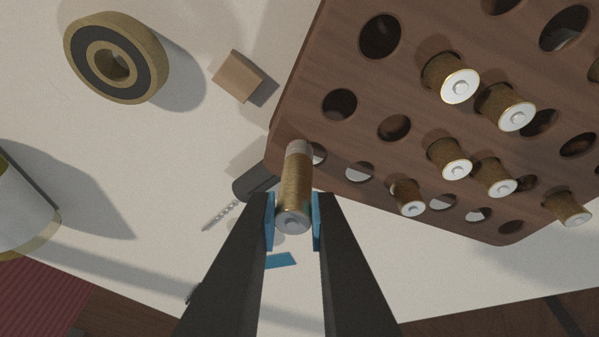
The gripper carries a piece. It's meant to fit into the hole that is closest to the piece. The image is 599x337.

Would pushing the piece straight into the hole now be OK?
No. Tilt the piece's tail end 3.1° right and 4.0° to the far side, pivoting on its tip. Shift the piece 5.8 mm right and 6.0 mm to the far side. Then push it straight in.
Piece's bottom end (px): (299, 150)
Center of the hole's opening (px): (310, 155)
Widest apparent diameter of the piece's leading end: 27 px
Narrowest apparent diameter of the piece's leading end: 23 px
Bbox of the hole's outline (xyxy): [295, 142, 326, 167]
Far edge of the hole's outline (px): (310, 167)
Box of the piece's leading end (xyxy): [286, 138, 313, 161]
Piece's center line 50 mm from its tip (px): (292, 223)
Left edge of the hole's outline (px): (295, 155)
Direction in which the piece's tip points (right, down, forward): [0.06, -0.60, 0.80]
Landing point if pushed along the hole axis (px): (299, 147)
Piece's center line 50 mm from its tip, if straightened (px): (299, 229)
